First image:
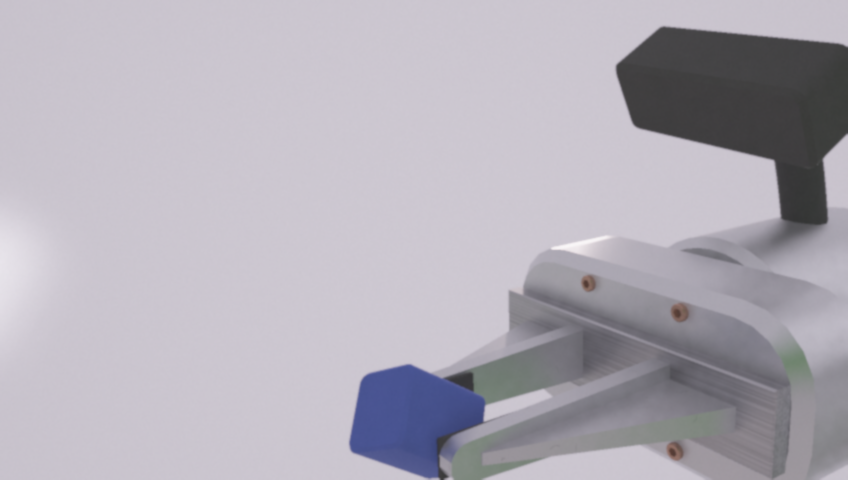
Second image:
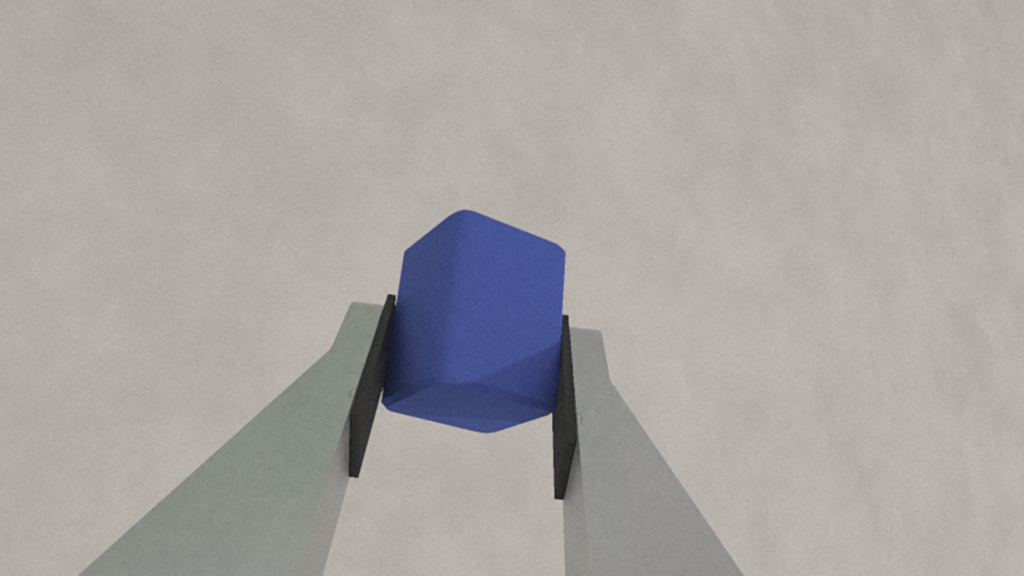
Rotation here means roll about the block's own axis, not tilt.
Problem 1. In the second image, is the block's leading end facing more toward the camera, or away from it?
Away
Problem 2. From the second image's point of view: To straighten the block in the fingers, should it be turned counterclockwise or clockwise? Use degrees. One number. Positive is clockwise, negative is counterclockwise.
-28
